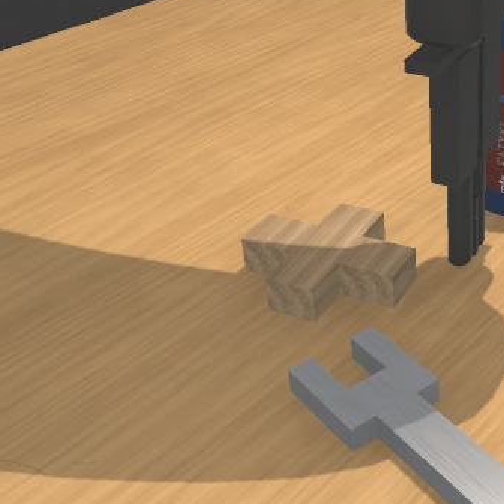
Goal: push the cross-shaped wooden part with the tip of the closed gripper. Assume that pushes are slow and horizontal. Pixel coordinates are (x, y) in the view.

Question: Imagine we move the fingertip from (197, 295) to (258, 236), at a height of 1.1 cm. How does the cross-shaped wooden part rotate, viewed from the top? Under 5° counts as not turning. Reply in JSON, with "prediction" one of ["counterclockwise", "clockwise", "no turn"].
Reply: {"prediction": "clockwise"}
